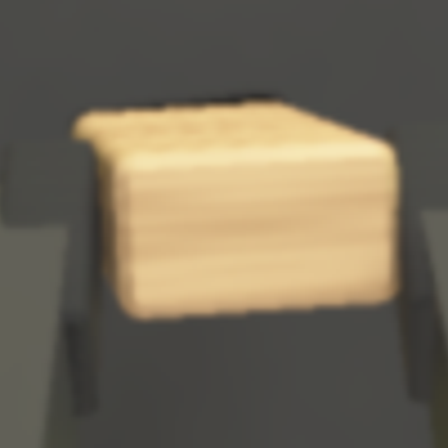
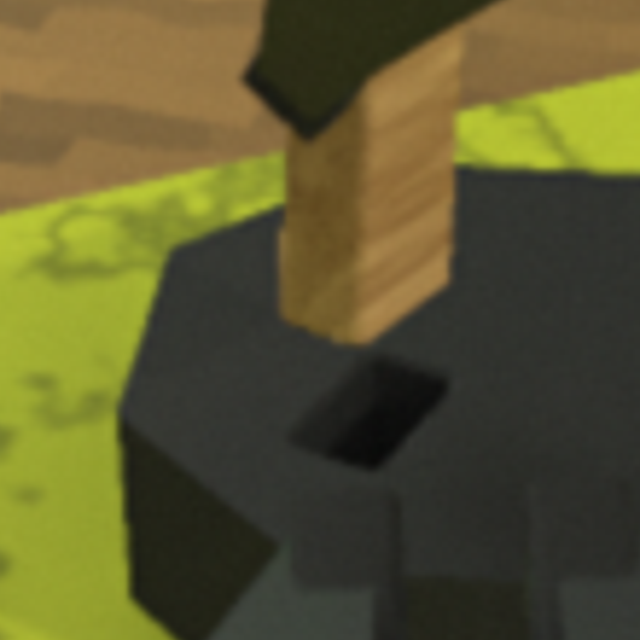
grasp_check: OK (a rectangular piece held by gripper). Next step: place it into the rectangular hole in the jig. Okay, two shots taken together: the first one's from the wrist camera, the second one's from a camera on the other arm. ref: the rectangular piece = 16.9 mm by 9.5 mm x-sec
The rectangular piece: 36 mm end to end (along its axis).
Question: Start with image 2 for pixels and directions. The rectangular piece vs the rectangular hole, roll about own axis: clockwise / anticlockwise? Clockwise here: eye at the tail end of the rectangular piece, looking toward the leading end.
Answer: clockwise
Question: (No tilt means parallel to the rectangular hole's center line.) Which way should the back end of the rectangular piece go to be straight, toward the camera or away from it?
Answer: Toward the camera, by 5°.
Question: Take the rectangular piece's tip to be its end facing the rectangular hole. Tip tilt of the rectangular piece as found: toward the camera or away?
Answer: As found, the tip is tilted 5° toward the camera.
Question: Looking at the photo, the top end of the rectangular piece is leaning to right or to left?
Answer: right
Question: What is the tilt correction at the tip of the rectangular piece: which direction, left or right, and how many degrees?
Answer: Right, 2°
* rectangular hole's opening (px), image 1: (182, 164)
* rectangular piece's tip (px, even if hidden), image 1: (185, 171)
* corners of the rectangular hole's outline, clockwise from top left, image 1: (72, 116), (279, 92), (293, 211), (85, 236)
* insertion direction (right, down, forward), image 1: [-0.02, -0.02, 1.00]
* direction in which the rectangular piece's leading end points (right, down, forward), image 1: [-0.11, 0.00, 0.99]
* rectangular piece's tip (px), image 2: (366, 304)
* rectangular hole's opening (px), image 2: (374, 408)
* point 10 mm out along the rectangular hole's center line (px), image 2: (374, 324)
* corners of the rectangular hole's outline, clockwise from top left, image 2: (371, 351), (458, 378), (377, 470), (286, 440)
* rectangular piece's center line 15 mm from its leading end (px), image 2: (371, 162)
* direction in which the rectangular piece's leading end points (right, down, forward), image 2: [-0.04, 0.88, 0.47]
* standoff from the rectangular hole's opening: 12.1 mm
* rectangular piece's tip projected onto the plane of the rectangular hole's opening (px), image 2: (366, 406)
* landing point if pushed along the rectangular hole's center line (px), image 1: (181, 153)
